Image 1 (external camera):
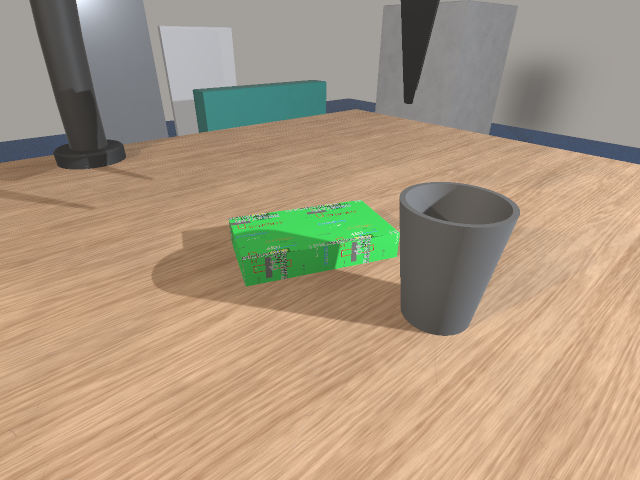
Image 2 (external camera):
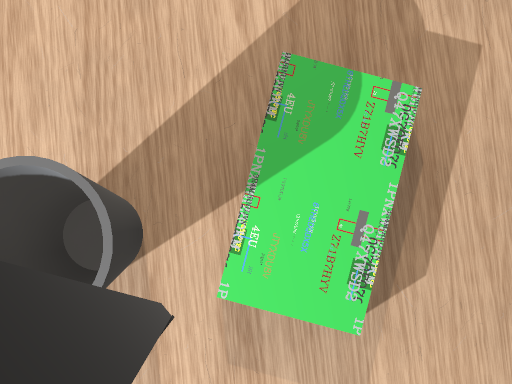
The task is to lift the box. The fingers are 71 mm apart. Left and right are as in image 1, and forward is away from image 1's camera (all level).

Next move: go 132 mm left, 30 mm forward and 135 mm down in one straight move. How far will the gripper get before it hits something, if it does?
About 146 mm
